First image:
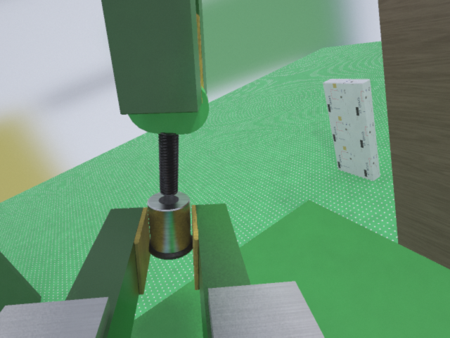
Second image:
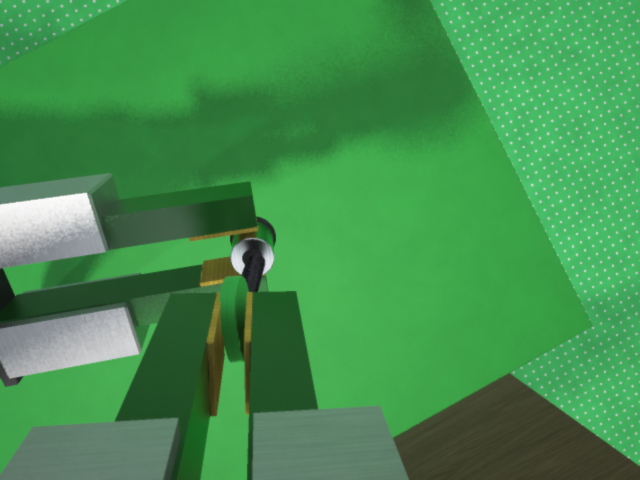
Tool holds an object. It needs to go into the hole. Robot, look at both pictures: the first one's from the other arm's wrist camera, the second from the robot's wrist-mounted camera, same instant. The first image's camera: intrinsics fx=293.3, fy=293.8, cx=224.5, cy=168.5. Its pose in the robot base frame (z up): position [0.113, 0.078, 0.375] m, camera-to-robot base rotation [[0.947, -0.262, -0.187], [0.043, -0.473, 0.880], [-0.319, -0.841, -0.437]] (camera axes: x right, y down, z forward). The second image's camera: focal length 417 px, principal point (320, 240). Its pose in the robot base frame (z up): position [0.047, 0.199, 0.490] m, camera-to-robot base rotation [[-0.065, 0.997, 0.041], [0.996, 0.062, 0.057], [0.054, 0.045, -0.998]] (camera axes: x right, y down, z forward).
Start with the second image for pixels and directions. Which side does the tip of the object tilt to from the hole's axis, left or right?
right
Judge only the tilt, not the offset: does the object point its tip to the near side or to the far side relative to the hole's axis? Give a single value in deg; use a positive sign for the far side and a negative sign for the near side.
-5
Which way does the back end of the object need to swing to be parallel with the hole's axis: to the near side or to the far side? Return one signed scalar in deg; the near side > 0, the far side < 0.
5
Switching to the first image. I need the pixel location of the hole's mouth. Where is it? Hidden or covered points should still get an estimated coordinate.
(168, 199)
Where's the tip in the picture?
(168, 191)
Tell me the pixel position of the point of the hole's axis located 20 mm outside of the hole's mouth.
(166, 155)
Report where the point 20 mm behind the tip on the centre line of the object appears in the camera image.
(168, 150)
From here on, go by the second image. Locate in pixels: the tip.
(256, 261)
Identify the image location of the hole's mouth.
(252, 258)
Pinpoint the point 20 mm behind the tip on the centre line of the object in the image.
(247, 288)
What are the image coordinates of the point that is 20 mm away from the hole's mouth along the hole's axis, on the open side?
(251, 281)
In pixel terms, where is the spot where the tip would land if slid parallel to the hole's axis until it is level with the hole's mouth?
(256, 258)
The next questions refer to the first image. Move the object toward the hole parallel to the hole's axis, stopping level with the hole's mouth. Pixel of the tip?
(169, 198)
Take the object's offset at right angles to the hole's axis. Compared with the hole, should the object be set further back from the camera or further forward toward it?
Further forward
